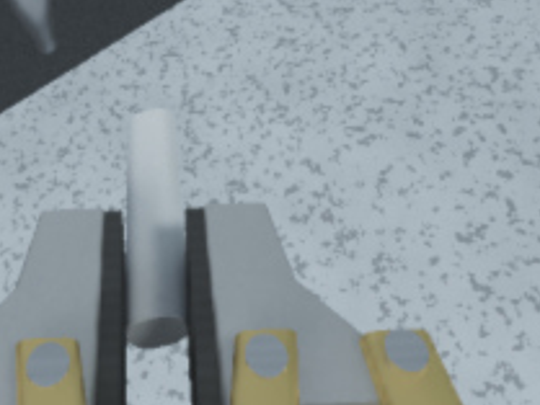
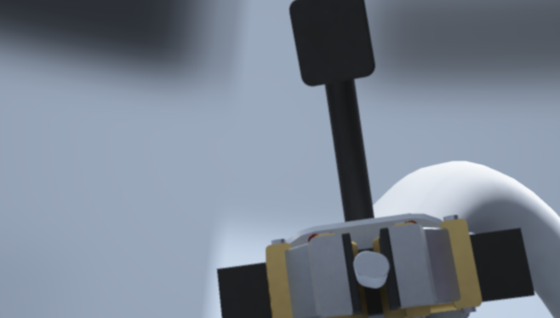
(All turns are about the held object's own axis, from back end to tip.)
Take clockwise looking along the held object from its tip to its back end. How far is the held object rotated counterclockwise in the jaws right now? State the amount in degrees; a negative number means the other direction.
-19
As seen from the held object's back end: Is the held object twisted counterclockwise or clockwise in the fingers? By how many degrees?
Counterclockwise, 19 deg
